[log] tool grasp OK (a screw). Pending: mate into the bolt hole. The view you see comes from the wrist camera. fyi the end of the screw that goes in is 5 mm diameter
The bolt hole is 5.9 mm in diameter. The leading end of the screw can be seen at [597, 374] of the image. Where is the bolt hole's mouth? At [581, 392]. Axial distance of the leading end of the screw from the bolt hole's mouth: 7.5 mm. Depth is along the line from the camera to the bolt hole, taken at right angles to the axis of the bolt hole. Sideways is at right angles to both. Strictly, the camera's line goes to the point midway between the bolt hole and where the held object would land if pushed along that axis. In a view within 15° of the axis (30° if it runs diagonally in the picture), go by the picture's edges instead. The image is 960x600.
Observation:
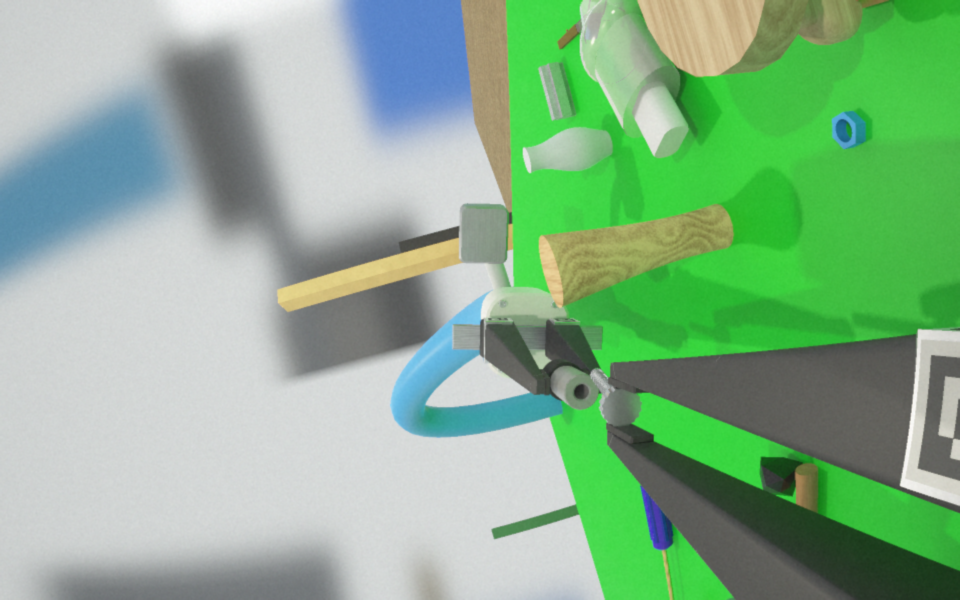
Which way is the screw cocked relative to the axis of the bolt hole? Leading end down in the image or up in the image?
Up
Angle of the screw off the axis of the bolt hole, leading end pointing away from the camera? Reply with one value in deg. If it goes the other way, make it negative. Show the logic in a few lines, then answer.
Leading end at [597, 374]
30 mm back along its center line: [616, 400]
If it were straight, that would be at [627, 388]
The difference has a component of 3.5 px toward the camera
At about 3.03 px/mm, that's 3.5 / 3.03 = 1.2 mm
Its tail end leans asin(1.2 / 30) = 2° that way, so its leading end points away from the camera
Answer: 2
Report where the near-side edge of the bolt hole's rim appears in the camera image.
[575, 388]
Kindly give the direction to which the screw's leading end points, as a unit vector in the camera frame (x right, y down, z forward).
[0.03, -0.11, 0.99]
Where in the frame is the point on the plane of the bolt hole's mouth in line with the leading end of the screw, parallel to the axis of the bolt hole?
[591, 371]
